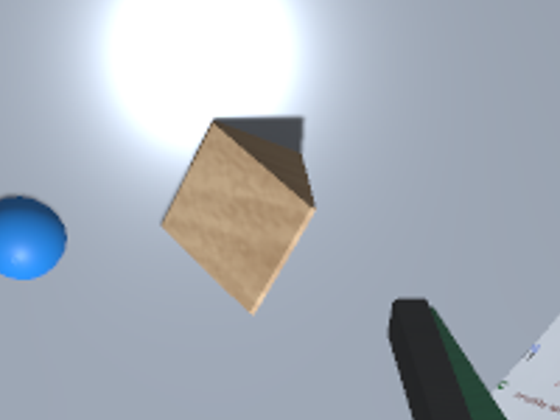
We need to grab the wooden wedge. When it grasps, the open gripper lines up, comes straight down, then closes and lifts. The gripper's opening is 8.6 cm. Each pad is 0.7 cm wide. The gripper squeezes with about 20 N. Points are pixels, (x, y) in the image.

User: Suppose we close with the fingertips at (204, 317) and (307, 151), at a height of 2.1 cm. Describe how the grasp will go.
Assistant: It's held firmly, and lifts cleanly.
